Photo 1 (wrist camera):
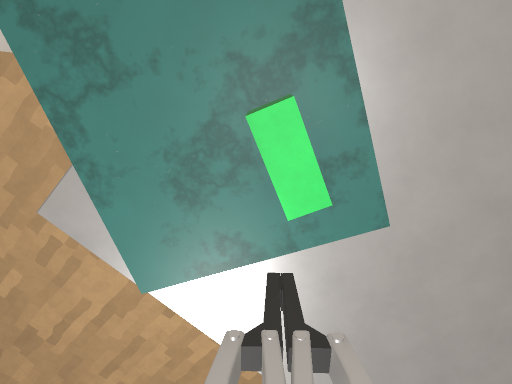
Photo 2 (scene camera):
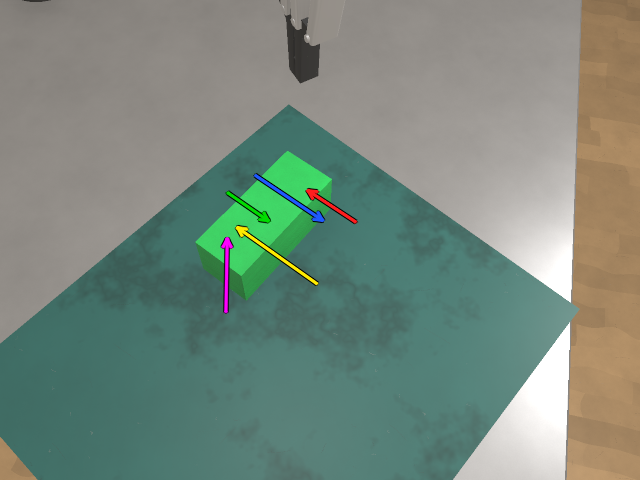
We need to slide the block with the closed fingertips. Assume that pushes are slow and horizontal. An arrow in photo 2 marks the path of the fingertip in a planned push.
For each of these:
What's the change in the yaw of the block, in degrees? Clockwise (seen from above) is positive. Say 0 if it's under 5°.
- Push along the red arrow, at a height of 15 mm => -27
